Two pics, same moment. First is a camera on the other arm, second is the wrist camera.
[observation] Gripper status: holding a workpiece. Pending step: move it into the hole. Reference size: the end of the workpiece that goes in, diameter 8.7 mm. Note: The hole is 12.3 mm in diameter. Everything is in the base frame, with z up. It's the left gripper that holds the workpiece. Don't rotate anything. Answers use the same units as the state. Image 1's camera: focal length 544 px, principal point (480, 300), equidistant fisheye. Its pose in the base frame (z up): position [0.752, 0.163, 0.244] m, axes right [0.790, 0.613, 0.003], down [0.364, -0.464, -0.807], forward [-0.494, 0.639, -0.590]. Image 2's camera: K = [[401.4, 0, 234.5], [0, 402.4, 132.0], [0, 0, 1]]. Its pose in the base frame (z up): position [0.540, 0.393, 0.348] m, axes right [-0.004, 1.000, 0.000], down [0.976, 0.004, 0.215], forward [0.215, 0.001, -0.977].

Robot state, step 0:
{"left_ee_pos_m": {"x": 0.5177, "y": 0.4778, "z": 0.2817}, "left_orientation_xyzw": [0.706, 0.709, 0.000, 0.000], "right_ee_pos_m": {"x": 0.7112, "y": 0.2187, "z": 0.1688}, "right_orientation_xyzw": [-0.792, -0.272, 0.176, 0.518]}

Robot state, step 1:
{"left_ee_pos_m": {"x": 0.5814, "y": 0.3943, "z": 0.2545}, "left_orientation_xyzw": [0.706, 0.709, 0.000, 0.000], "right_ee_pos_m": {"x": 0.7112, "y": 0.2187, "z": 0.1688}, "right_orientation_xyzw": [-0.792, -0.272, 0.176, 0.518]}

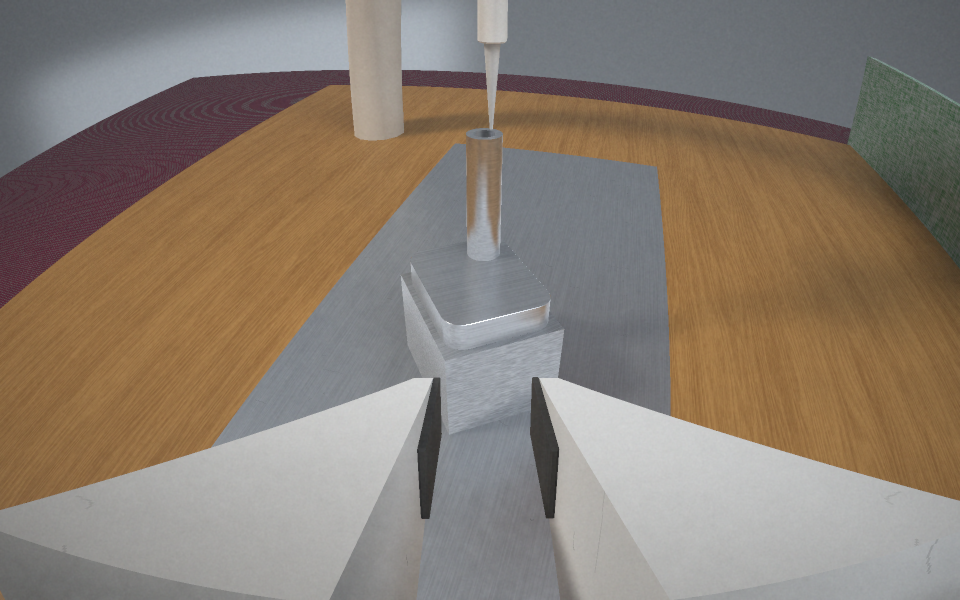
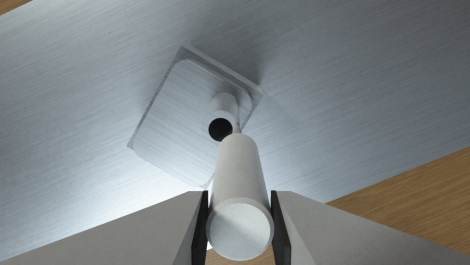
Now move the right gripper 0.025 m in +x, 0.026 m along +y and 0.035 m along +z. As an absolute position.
{"x": 0.7362, "y": 0.2447, "z": 0.2038}
